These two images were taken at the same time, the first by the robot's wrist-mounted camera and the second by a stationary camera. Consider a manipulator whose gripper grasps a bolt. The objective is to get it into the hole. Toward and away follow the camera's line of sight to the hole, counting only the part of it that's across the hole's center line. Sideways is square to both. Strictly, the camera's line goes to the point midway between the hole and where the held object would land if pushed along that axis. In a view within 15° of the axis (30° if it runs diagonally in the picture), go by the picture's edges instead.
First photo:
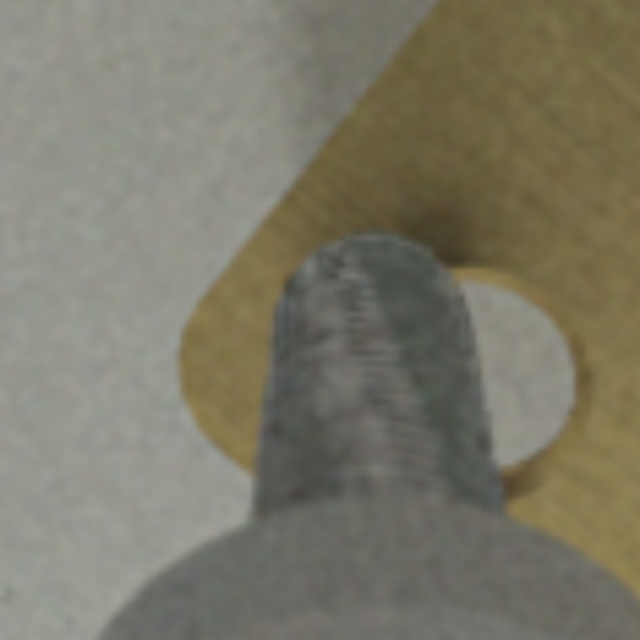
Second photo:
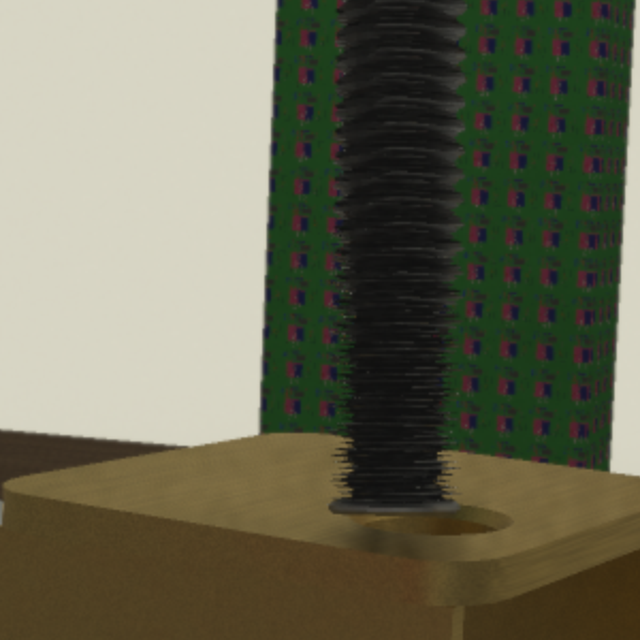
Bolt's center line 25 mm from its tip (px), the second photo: (396, 342)

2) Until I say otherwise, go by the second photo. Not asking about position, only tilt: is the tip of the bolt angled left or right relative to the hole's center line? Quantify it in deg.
2 degrees right
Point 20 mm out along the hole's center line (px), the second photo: (437, 387)

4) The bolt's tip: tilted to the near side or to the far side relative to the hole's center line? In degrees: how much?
9 degrees to the near side
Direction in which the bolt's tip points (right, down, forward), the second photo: [-0.01, 1.00, -0.08]
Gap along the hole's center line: 2 mm
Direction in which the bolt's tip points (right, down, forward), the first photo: [-0.09, -0.37, 0.93]
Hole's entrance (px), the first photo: (469, 389)
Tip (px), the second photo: (394, 513)
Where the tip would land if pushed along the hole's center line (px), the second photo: (393, 530)
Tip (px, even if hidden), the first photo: (373, 327)

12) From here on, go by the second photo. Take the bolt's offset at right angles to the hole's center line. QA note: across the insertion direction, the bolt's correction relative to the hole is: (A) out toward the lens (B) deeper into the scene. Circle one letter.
B

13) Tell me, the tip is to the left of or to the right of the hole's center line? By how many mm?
6 mm left

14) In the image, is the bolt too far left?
Yes
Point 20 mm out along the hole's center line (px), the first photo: (446, 450)
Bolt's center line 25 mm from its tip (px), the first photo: (375, 397)
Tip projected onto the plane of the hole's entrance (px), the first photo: (376, 321)
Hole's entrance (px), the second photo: (431, 518)

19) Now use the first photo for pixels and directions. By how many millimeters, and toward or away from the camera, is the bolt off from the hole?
2 mm toward the camera.

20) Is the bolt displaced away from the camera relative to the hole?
No

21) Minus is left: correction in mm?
11 mm

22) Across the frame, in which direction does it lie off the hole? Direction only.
left
